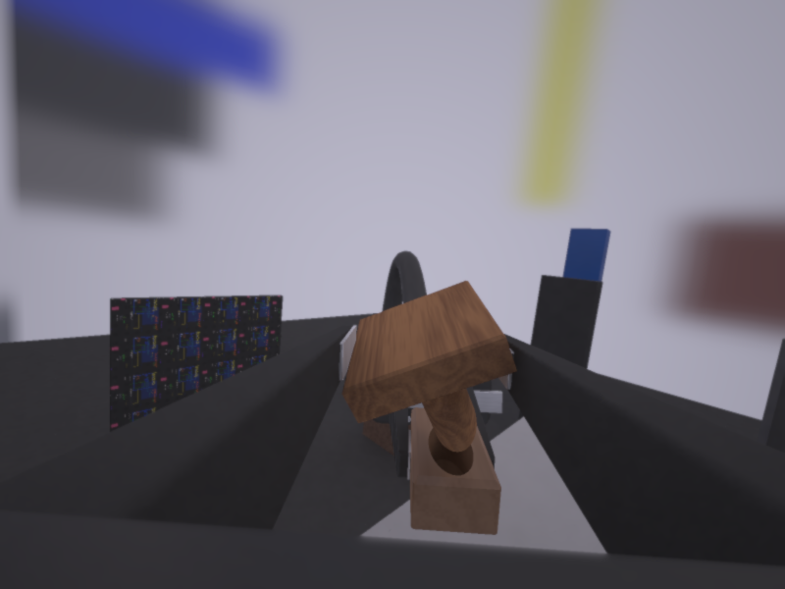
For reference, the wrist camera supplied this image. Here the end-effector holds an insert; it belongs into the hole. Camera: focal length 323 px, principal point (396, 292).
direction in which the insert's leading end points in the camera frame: [0.37, 0.87, 0.32]
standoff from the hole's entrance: 16 mm
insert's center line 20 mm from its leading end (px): (438, 380)
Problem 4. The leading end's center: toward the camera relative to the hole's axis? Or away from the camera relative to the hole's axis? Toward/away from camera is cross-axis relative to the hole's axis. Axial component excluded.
toward
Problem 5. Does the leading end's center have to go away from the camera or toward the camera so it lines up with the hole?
away
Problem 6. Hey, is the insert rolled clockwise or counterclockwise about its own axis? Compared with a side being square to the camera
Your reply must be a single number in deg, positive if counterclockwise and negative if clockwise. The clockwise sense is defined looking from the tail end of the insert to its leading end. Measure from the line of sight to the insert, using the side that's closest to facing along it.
-7
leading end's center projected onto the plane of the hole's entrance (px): (450, 448)
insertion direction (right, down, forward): [-0.04, 0.99, 0.12]
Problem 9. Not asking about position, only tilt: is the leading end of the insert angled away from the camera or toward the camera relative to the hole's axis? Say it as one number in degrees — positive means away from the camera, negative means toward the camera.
18
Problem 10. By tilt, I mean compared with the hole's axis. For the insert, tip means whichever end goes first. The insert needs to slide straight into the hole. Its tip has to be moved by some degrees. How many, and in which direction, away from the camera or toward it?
18 degrees, toward the camera.
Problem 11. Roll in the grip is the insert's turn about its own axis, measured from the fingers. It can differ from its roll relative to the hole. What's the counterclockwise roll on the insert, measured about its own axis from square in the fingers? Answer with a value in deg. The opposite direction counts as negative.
3
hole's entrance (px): (450, 445)
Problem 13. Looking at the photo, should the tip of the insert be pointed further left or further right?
It should be pointed further left.
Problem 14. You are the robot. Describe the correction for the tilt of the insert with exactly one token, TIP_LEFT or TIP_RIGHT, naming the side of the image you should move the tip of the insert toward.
TIP_LEFT
